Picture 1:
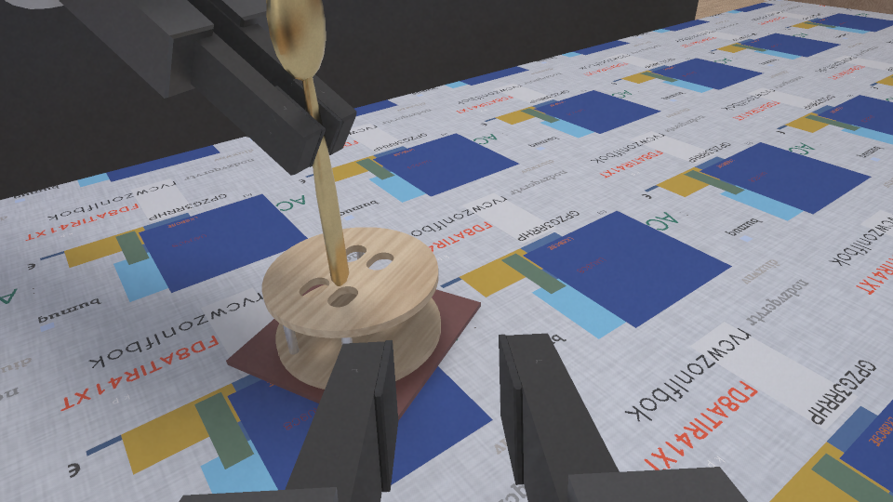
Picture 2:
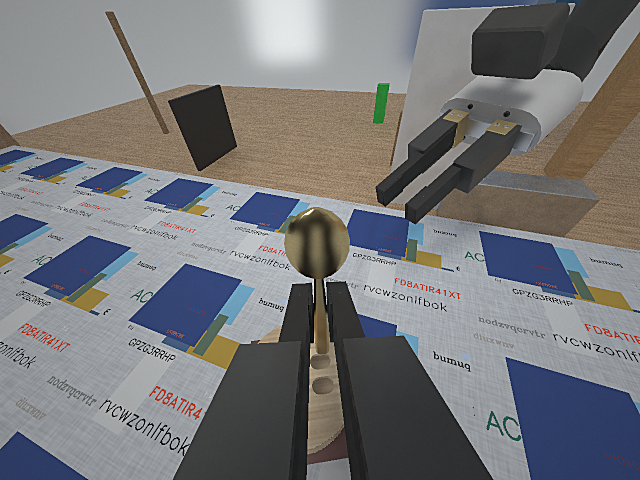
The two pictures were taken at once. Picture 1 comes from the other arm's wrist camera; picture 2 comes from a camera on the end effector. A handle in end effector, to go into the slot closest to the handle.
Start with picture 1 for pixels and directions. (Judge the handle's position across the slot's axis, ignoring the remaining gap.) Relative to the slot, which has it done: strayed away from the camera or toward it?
toward
